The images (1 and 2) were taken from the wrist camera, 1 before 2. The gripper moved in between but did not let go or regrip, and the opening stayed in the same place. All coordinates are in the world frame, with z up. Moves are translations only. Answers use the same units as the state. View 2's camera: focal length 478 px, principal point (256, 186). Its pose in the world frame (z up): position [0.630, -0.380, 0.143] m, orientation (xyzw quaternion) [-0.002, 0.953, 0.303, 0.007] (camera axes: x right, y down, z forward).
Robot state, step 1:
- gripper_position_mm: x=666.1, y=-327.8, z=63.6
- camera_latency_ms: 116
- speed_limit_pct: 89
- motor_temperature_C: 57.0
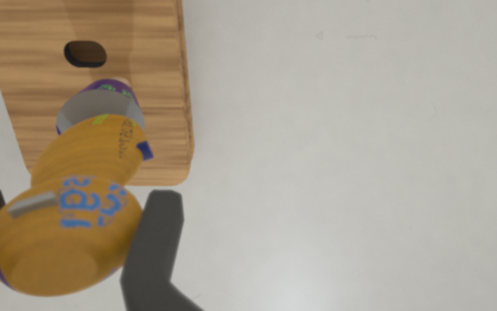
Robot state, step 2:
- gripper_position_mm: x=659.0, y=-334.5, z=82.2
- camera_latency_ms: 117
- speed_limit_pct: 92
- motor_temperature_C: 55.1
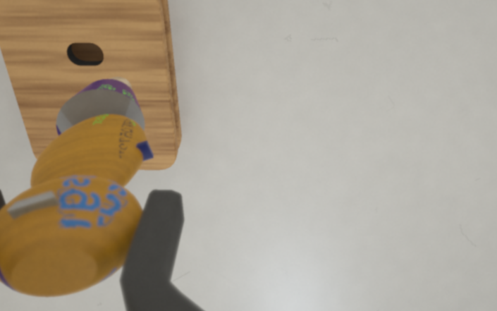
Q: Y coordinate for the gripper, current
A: -334.5
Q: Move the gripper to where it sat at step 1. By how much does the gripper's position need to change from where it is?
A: x=7.1, y=6.7, z=-18.6
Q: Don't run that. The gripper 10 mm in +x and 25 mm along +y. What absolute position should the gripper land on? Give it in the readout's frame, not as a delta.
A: x=669.0, y=-309.5, z=82.2
